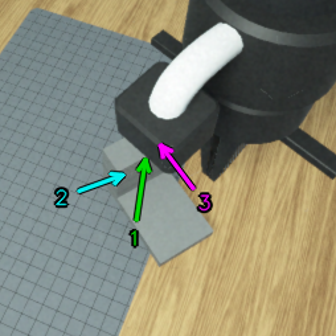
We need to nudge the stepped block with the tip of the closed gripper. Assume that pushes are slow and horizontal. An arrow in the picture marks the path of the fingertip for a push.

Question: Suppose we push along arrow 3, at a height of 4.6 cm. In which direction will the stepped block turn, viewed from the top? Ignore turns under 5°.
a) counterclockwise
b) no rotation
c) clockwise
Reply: a
